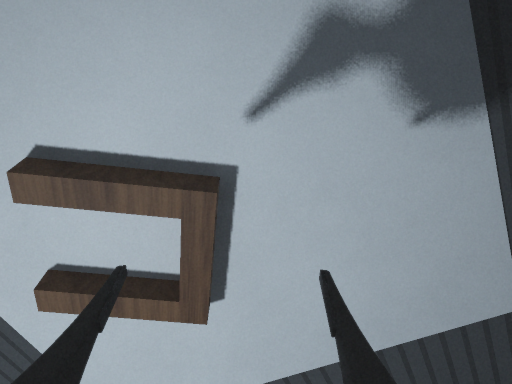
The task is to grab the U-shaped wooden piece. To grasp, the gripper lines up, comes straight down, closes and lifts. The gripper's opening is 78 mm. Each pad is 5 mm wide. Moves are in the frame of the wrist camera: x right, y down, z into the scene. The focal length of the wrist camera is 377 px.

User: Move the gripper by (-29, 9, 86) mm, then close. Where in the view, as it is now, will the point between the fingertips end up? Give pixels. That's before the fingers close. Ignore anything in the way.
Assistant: (189, 257)

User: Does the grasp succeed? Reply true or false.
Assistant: true
